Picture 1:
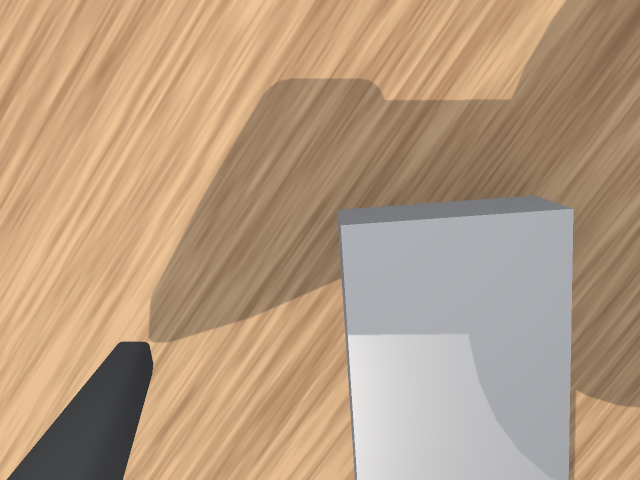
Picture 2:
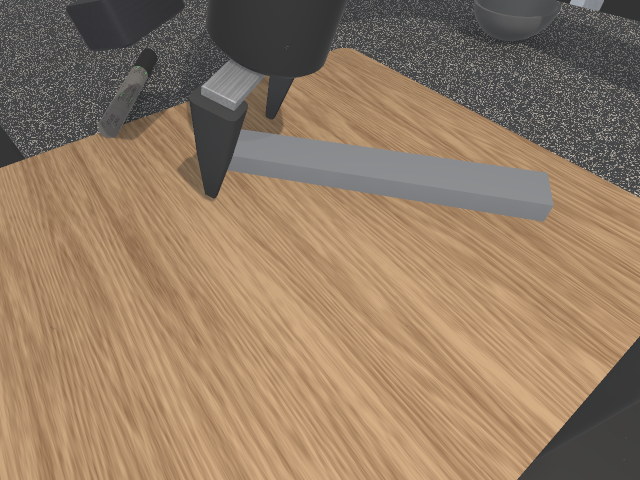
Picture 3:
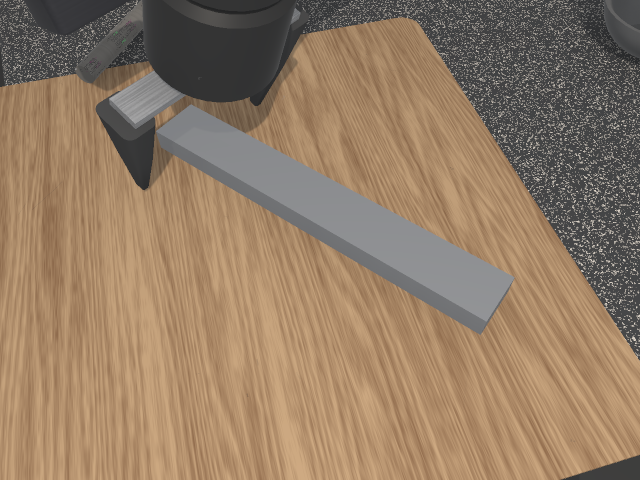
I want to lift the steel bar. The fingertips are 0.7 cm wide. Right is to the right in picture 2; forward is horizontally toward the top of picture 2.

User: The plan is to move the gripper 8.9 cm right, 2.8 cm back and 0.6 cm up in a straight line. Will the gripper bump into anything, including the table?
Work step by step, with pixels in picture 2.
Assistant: Path of the gripper's tip: (243, 152) to (358, 166)
Height above the table: 0.6 cm to 1.3 cm
Nothing is in the way.
Answer: No
